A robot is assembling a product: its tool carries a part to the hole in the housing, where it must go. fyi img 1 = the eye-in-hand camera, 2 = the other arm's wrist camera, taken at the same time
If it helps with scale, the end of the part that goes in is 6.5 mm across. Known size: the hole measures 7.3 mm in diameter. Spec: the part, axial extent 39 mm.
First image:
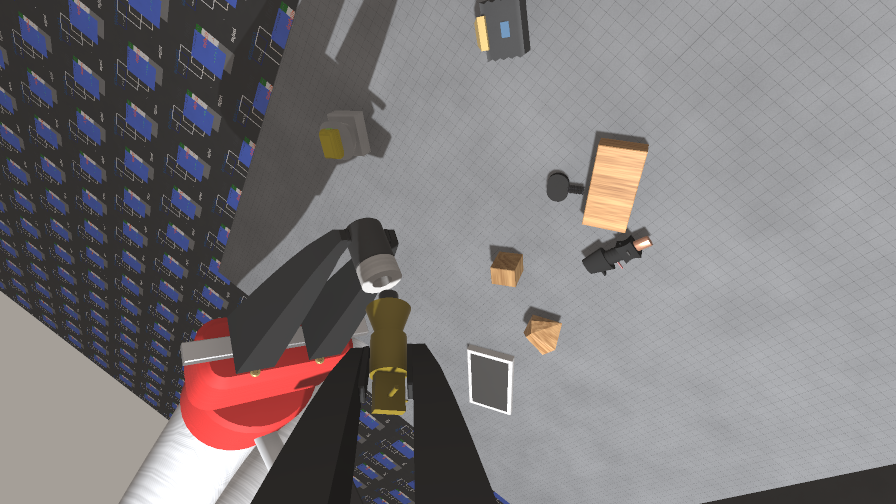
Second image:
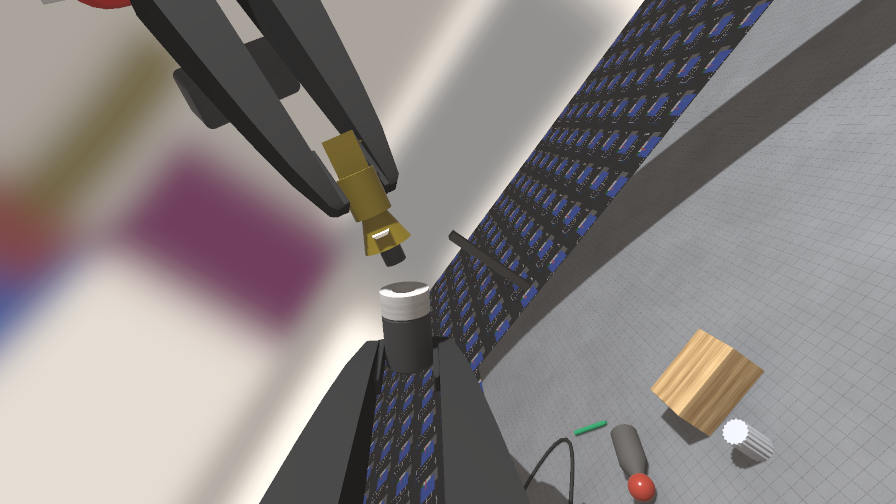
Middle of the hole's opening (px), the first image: (382, 281)
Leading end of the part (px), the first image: (388, 294)
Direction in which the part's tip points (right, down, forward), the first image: [-0.09, -0.78, 0.62]
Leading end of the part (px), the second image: (396, 261)
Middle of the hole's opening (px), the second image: (404, 289)
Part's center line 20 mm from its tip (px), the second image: (367, 200)
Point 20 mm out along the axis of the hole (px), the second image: (398, 222)
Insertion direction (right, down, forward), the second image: [0.06, 0.97, 0.24]
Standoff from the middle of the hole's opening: 7.4 mm
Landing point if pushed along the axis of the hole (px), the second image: (398, 285)
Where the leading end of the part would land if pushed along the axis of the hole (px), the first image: (381, 276)
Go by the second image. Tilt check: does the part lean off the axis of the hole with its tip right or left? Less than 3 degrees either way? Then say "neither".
Right
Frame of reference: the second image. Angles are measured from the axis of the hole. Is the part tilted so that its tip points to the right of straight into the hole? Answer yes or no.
yes
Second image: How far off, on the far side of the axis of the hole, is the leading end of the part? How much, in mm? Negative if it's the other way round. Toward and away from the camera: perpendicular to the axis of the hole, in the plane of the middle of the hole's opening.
3.9
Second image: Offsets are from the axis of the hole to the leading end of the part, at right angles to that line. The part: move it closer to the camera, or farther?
Closer
